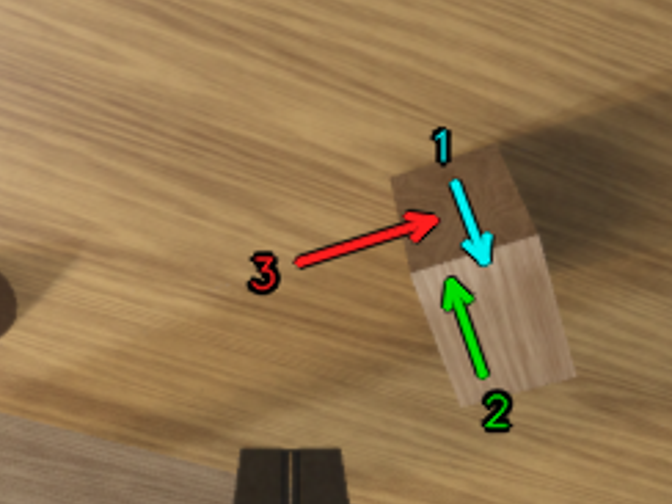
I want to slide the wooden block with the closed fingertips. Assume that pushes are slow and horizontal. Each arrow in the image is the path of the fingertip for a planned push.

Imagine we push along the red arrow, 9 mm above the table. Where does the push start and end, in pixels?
From (299, 262) to (432, 220)

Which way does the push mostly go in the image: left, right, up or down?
right

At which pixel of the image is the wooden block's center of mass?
(478, 272)

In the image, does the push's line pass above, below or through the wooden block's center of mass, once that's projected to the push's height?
Above it

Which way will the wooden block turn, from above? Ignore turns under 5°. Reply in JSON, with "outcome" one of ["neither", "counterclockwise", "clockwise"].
{"outcome": "clockwise"}
